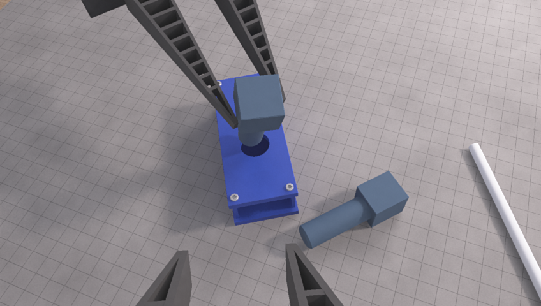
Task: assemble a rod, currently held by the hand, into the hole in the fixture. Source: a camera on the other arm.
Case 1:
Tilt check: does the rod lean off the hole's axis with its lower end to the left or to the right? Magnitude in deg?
7° left

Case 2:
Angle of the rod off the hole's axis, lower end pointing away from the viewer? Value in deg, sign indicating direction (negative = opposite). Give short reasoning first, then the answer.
Lower end at (250, 134)
50 mm back along its center line: (255, 115)
If it were straight, that would be at (242, 94)
The difference has a component of 19.5 px toward the viewer
At about 1.13 px/mm, that's 19.5 / 1.13 = 17.3 mm
Its top leans asin(17.3 / 50) = 20° that way, so its lower end points away from the viewer
Final answer: 20

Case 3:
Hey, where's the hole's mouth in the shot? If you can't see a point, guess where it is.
(254, 143)

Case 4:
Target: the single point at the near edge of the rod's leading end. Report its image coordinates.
(251, 144)

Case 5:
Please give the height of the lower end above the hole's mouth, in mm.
10.3

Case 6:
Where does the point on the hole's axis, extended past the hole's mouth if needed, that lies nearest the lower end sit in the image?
(253, 136)

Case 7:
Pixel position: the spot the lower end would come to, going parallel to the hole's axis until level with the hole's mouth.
(251, 141)
